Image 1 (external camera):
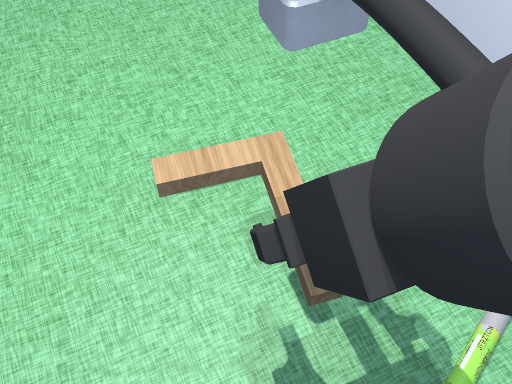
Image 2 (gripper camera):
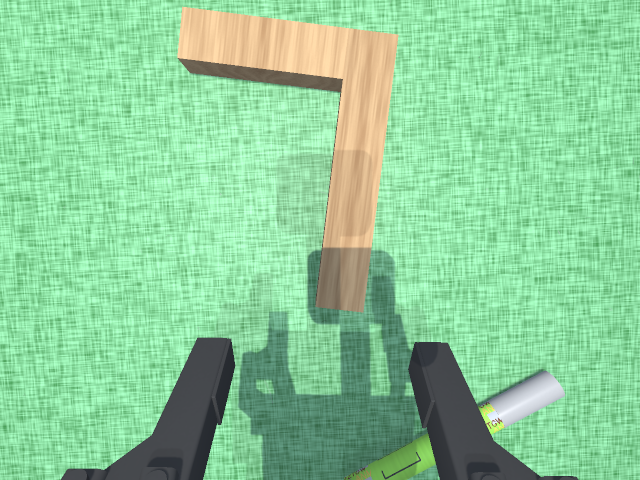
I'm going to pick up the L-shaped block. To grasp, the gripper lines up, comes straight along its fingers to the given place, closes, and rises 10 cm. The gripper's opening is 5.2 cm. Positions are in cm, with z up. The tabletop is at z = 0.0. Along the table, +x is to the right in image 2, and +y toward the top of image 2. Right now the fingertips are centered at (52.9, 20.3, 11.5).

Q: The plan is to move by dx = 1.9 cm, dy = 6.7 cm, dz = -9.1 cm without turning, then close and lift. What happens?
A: The fingers miss it, and close on air.

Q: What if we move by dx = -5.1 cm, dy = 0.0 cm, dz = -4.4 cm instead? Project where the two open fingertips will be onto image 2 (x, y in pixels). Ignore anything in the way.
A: (135, 313) and (261, 316)

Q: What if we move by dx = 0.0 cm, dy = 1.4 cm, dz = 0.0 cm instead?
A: (233, 305) and (411, 309)

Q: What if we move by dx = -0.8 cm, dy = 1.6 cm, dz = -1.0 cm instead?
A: (215, 289) and (378, 293)

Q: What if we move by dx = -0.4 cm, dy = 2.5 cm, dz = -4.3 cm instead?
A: (246, 254) and (374, 257)

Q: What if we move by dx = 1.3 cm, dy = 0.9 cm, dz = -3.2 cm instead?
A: (288, 297) and (424, 300)

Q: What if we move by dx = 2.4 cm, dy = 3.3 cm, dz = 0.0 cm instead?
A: (315, 238) and (494, 242)
